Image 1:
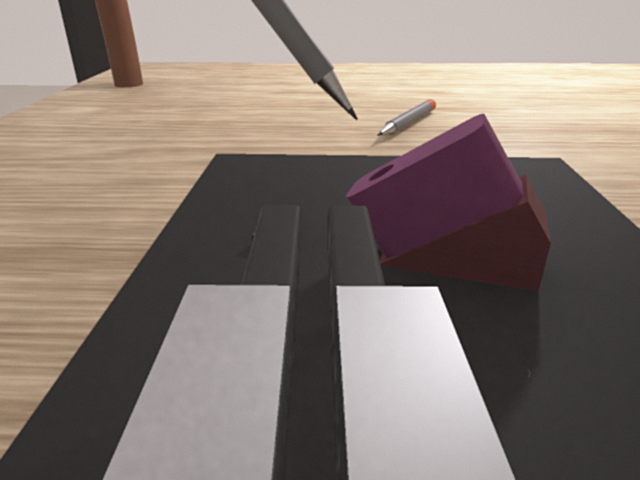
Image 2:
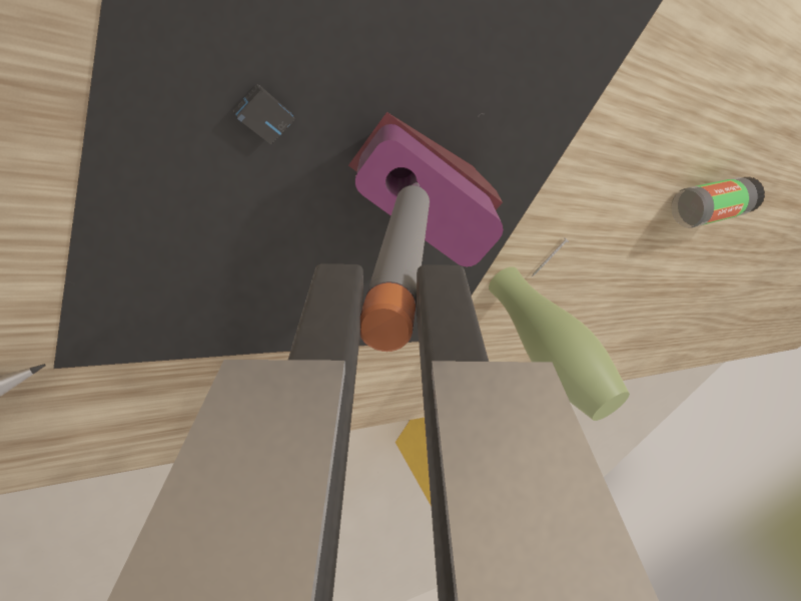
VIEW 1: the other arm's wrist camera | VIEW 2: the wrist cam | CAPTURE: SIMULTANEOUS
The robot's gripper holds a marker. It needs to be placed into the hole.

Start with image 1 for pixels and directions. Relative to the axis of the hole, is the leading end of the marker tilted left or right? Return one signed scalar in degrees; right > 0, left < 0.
5
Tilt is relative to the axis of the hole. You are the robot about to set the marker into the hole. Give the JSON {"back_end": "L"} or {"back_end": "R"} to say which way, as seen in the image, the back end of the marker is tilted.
{"back_end": "L"}
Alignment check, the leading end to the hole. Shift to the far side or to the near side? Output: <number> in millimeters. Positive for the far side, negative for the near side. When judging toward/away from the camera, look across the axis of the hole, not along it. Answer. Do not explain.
-10.2
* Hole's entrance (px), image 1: (381, 172)
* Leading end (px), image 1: (357, 119)
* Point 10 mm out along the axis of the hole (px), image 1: (371, 157)
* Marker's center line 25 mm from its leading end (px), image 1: (330, 84)
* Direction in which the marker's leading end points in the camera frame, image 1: [0.62, 0.75, 0.23]
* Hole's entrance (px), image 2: (401, 183)
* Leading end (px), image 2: (416, 183)
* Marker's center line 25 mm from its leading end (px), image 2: (413, 198)
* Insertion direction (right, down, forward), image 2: [0.00, -0.46, 0.89]
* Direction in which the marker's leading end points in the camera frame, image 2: [0.09, -0.44, 0.89]
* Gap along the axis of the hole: 31.5 mm
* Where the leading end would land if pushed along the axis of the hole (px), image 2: (414, 166)
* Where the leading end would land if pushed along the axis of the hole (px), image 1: (385, 165)
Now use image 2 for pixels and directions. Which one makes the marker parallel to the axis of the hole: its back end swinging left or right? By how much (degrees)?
5° right
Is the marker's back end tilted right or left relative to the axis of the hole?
Left
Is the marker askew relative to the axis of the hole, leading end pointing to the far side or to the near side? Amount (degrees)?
1° to the far side
